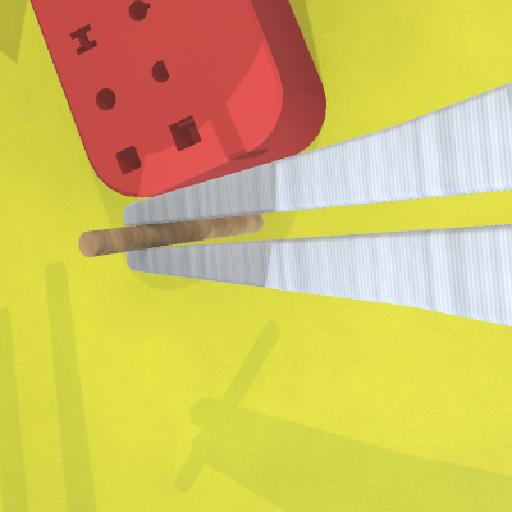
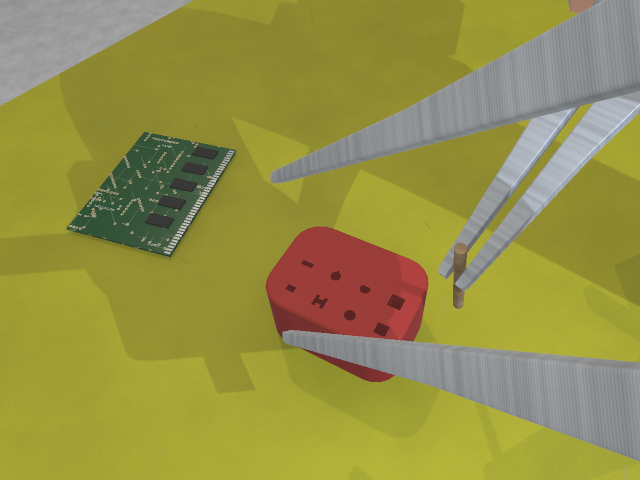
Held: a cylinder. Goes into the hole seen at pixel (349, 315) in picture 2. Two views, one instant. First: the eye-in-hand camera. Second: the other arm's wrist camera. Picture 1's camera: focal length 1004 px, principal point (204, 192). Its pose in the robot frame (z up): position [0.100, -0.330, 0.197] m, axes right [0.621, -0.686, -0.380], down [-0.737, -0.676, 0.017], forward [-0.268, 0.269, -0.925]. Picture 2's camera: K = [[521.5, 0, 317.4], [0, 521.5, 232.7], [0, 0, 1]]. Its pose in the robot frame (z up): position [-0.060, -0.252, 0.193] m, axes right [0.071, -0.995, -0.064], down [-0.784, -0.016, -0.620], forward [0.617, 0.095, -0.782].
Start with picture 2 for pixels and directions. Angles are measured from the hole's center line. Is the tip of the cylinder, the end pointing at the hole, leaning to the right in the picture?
Yes

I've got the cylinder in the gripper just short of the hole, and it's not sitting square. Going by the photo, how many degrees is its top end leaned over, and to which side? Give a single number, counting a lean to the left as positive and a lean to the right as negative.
7°

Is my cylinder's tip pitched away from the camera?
Yes.

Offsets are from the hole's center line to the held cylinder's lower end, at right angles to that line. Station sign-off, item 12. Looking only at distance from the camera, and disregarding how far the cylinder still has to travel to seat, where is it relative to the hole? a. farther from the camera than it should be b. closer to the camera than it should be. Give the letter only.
a

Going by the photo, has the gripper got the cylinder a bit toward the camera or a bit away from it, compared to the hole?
A bit away from the camera, 10 mm.

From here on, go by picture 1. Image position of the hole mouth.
(105, 99)

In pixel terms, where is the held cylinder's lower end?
(254, 221)

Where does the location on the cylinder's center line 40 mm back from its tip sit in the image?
(124, 239)

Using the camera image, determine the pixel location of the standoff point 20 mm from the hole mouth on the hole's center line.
(57, 92)

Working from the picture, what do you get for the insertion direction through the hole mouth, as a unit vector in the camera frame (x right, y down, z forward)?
[0.38, -0.02, 0.93]

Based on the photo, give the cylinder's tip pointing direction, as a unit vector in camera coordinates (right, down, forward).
[0.57, -0.05, 0.82]

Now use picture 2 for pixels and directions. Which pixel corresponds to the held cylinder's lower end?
(458, 303)

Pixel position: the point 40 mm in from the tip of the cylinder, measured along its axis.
(460, 260)

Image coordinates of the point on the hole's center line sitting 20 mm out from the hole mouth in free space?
(348, 288)

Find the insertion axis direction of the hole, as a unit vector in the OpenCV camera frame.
[0.06, 0.62, 0.78]

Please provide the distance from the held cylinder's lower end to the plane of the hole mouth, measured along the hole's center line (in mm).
4 mm

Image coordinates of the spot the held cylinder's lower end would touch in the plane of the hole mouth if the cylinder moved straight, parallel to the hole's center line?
(456, 308)

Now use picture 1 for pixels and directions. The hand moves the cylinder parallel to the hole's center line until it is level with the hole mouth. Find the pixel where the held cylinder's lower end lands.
(260, 221)
